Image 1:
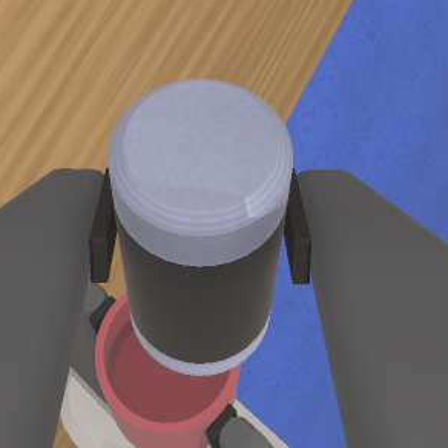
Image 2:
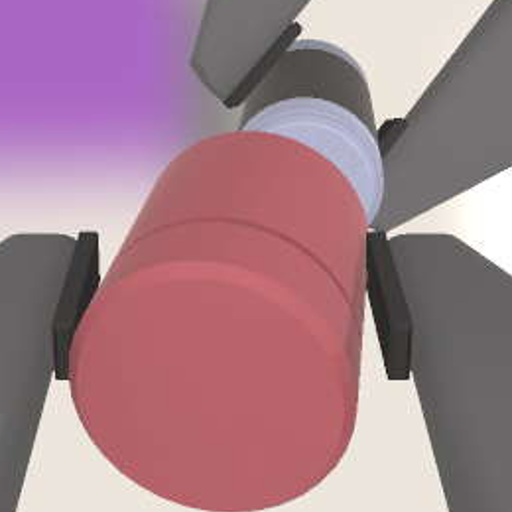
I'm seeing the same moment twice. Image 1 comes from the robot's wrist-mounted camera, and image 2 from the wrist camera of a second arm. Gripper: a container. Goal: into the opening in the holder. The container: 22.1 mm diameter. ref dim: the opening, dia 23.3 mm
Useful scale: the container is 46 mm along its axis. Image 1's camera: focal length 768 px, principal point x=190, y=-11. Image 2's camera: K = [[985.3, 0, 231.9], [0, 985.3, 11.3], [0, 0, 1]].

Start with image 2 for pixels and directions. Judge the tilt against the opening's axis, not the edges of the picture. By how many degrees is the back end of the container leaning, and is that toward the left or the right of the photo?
3°, toward the left.

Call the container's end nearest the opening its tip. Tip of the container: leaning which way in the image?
Right

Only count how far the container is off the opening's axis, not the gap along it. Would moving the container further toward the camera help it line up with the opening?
Yes

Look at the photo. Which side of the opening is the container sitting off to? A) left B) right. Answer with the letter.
B

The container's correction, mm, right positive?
-4.5 mm

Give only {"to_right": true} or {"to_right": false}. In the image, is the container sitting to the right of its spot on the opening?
{"to_right": true}

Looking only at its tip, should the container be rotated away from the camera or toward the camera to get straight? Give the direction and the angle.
Away from the camera, 6°

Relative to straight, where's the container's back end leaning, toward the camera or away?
It's leaning away from the camera.

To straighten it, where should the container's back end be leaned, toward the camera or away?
It should be leaned toward the camera.
